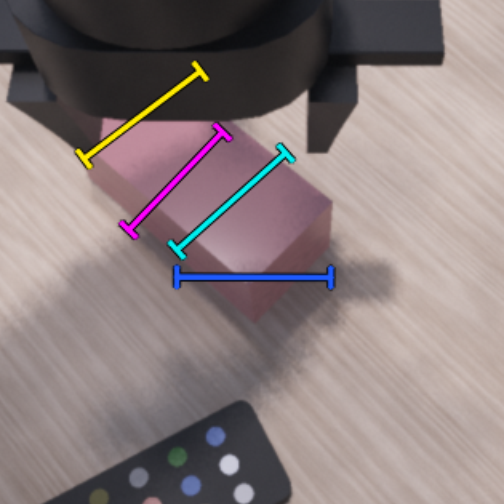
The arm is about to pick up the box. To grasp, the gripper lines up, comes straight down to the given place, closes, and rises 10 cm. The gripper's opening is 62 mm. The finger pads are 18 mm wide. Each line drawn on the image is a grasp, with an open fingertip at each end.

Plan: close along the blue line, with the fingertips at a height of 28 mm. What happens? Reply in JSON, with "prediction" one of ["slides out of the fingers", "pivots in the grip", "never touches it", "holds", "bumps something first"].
{"prediction": "slides out of the fingers"}
